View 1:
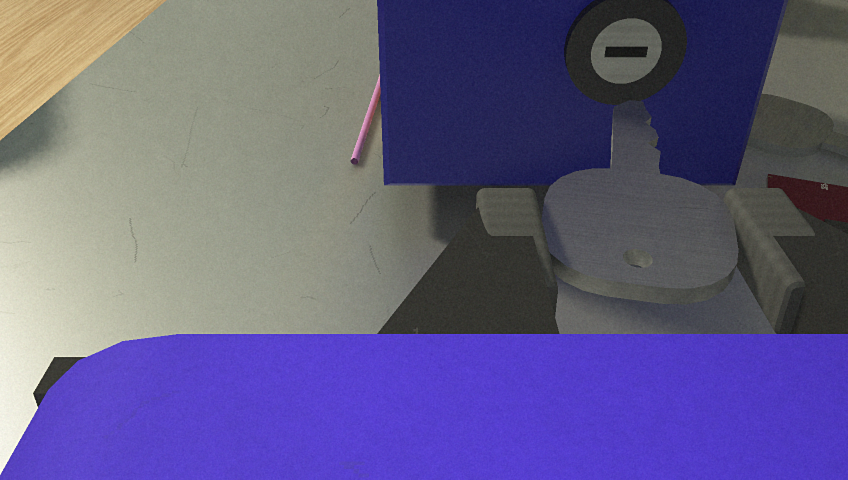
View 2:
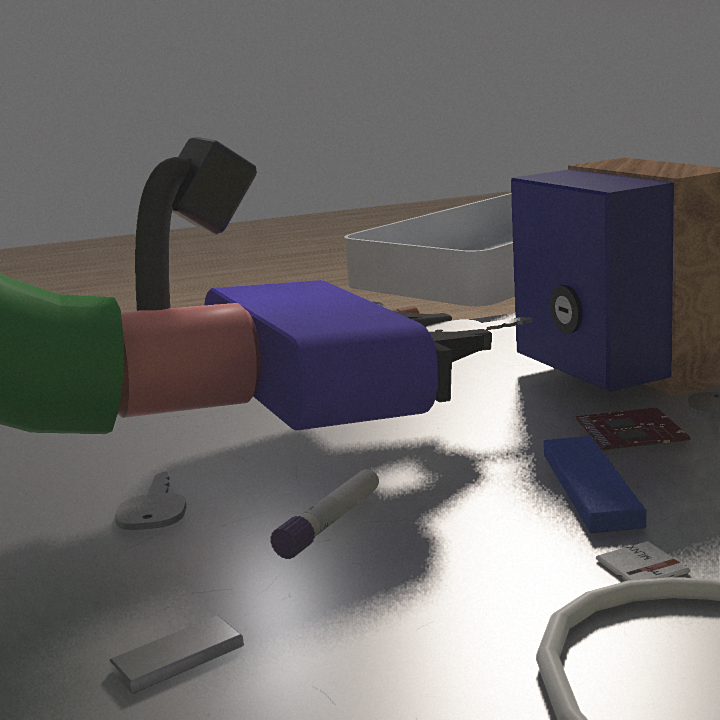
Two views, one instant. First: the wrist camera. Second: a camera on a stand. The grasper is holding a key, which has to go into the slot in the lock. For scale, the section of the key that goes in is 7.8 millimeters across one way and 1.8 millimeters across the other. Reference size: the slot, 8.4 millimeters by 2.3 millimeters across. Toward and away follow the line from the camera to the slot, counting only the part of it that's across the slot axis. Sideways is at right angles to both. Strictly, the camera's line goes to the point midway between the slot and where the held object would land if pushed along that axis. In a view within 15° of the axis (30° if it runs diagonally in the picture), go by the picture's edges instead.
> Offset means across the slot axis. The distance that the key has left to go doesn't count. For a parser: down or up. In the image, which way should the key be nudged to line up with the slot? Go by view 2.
up
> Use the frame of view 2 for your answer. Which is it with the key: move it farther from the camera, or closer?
Move it closer to the camera, 2.1 mm.
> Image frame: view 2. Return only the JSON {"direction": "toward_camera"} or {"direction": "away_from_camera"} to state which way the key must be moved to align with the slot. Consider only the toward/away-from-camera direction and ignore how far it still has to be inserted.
{"direction": "toward_camera"}
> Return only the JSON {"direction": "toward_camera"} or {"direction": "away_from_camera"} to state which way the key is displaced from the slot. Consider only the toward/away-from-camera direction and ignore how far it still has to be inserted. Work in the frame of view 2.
{"direction": "away_from_camera"}
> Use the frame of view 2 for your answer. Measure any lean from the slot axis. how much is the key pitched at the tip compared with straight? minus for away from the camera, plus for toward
+11°
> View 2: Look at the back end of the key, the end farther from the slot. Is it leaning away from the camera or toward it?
Away
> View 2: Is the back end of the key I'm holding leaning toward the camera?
No.
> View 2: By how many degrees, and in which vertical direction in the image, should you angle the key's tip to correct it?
3° up
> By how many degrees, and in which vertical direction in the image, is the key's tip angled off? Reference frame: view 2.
3° down
